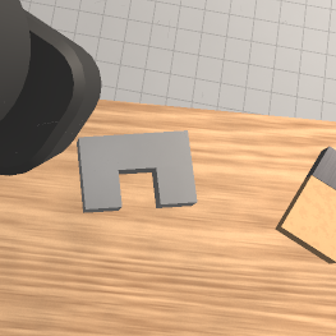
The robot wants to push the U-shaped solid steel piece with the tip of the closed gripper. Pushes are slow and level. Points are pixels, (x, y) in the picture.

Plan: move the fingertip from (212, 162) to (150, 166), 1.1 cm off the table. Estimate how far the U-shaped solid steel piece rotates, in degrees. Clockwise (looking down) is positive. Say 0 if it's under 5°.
0
